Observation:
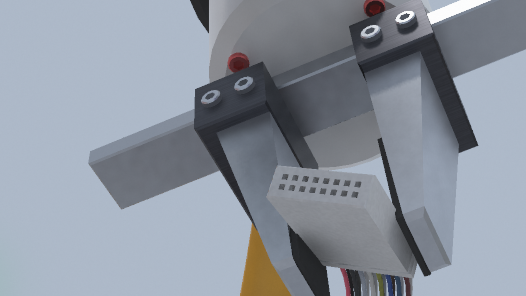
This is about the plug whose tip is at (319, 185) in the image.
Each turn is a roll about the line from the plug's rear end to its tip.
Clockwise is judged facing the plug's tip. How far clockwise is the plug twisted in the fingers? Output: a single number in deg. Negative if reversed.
+30
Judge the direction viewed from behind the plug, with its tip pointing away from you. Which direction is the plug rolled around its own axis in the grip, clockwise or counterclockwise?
Counterclockwise
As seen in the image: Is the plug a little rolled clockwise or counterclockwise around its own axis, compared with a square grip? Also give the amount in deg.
Clockwise, 30°
